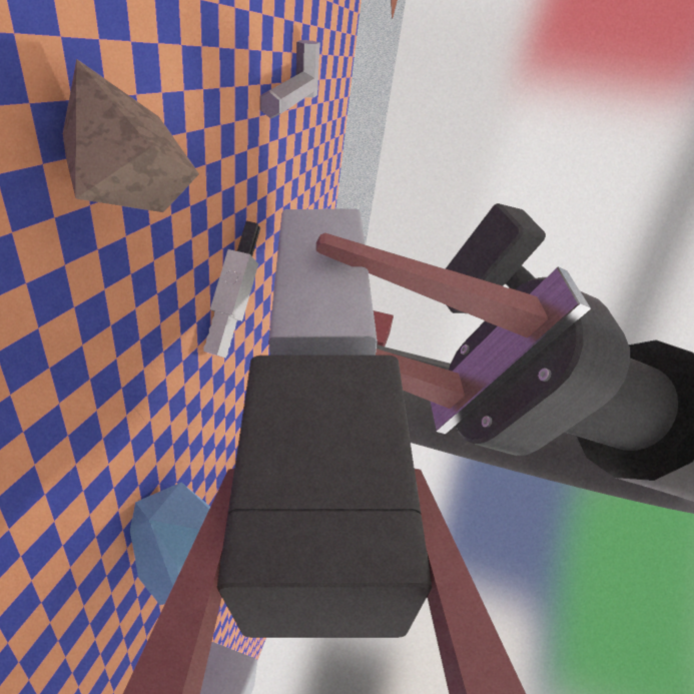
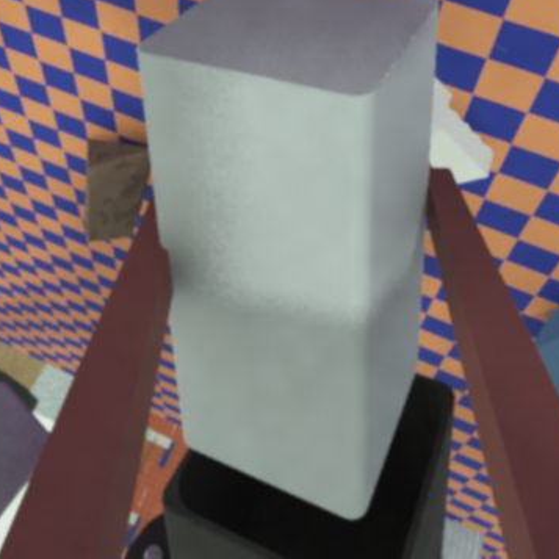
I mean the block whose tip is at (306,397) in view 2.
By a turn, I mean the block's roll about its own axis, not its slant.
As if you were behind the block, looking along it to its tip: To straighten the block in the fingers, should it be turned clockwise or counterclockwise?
Counterclockwise
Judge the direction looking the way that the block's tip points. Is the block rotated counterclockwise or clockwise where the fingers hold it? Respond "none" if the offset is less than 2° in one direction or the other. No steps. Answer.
Clockwise
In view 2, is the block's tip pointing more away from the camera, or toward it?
Away
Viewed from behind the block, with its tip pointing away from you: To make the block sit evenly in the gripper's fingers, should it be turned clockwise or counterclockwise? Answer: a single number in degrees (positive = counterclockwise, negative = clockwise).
+25
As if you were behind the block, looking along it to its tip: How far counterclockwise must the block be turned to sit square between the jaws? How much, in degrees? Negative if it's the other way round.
+25
